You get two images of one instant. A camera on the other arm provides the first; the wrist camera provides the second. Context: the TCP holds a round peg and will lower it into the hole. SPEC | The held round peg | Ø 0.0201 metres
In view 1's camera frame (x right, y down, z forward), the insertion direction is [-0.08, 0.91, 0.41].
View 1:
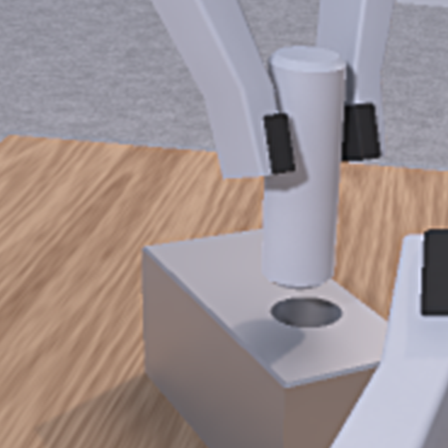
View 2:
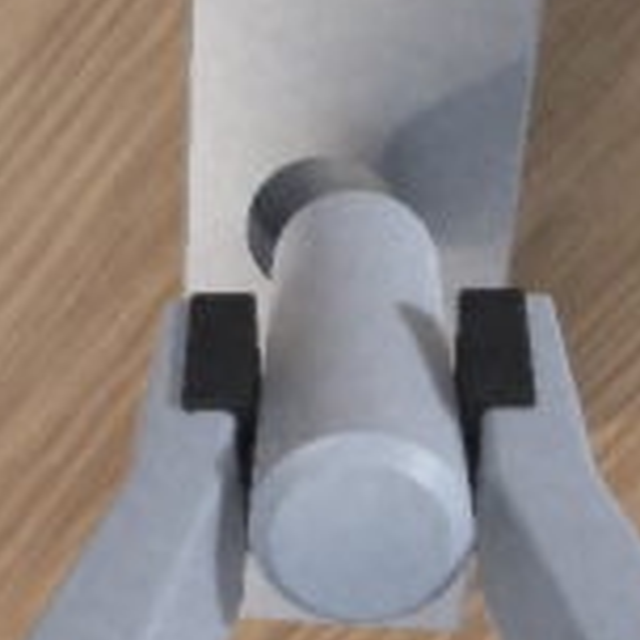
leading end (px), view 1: (297, 277)
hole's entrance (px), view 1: (306, 311)
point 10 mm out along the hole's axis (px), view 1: (307, 279)
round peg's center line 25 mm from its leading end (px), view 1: (301, 193)
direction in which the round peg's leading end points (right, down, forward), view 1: [-0.09, 0.90, 0.42]
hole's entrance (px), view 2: (324, 230)
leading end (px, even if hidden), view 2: (354, 261)
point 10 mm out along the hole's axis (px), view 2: (323, 261)
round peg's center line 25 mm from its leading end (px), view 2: (356, 351)
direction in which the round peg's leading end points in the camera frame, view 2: [0.03, -0.45, 0.89]
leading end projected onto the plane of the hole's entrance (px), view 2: (354, 224)
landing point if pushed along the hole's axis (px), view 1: (296, 315)
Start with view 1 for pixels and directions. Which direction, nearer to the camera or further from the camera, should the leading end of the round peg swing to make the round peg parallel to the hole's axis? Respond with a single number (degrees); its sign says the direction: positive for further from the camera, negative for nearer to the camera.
-1.1
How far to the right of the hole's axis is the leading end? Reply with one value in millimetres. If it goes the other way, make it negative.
-3
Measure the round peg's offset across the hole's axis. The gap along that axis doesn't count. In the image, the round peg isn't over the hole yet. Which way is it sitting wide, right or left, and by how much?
Left, 3 mm
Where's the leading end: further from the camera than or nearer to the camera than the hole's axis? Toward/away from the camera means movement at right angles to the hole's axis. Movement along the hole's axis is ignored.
nearer
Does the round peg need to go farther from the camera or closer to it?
Farther from the camera, by 3 mm.
